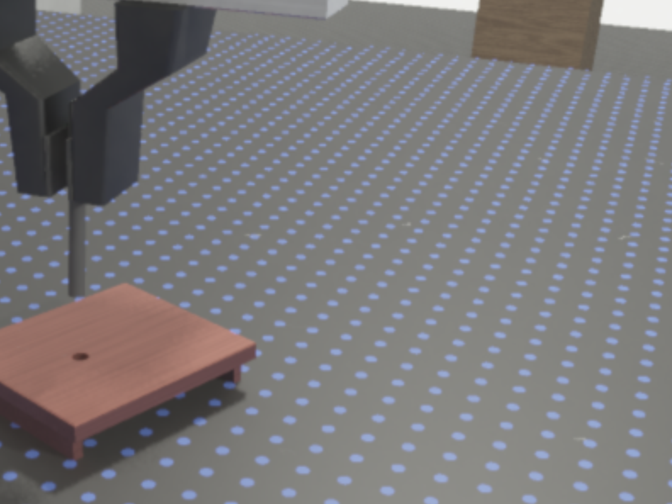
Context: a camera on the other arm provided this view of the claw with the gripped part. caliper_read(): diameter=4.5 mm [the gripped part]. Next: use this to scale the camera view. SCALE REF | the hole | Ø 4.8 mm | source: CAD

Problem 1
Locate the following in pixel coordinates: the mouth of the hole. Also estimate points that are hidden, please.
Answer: (80, 356)
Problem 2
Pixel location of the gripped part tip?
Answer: (76, 294)
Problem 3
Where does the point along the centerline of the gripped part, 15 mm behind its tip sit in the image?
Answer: (76, 242)
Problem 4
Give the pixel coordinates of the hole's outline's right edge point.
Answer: (89, 355)
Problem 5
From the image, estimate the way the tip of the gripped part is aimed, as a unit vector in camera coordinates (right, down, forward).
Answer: [-0.06, 0.89, 0.46]
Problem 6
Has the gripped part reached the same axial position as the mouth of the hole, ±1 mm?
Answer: No
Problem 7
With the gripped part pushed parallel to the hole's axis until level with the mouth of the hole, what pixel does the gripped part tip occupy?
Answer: (78, 354)
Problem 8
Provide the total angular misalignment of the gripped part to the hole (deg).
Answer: 2
